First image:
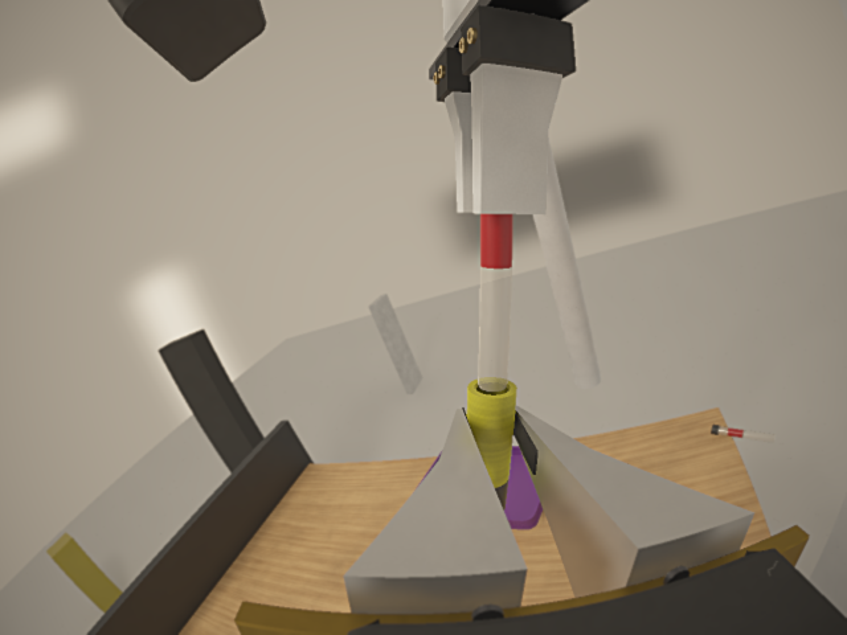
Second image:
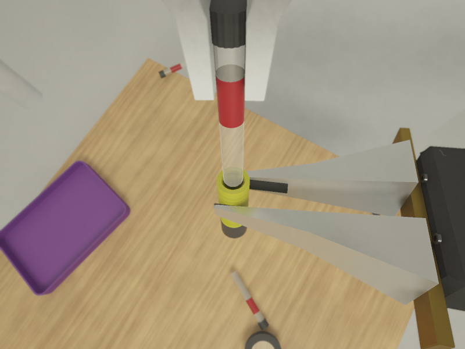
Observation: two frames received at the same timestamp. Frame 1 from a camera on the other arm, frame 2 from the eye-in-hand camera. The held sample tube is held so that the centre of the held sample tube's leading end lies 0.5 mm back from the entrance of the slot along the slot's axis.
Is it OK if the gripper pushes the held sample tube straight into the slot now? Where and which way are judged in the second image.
Yes. It's lined up and straight, so guide it straight in.
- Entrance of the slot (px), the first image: (492, 387)
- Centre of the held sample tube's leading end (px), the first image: (492, 386)
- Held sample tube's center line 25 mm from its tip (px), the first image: (495, 320)
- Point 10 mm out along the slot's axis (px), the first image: (493, 361)
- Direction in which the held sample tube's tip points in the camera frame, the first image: [0.02, 0.96, 0.27]
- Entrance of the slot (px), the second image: (233, 179)
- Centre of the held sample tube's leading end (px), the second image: (233, 179)
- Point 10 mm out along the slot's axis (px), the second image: (232, 168)
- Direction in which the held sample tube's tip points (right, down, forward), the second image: [0.01, 0.59, 0.81]
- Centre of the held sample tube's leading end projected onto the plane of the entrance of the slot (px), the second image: (233, 179)
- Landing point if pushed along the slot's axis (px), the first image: (492, 387)
